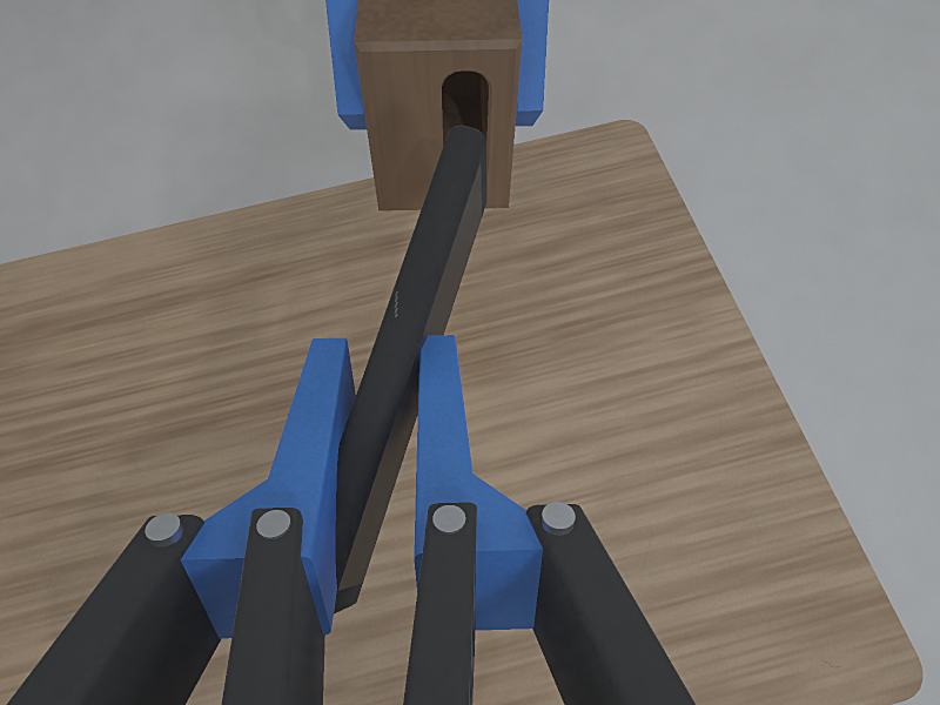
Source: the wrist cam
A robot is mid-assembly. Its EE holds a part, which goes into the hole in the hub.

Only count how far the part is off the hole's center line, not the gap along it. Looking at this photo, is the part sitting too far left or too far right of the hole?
It's sitting too far right.
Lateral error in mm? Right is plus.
1 mm
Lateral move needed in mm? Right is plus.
-1 mm
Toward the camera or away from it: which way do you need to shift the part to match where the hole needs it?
Away
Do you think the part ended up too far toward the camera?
Yes
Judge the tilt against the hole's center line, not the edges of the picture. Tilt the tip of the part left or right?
Left
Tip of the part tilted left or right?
Right
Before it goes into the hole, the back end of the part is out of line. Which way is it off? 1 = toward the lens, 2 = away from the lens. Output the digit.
2
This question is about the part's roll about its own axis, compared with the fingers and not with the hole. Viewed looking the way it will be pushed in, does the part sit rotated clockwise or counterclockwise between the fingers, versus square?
counterclockwise
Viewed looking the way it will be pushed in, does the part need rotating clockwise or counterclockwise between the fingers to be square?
clockwise
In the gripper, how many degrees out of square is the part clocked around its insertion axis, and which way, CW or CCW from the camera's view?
3° CCW
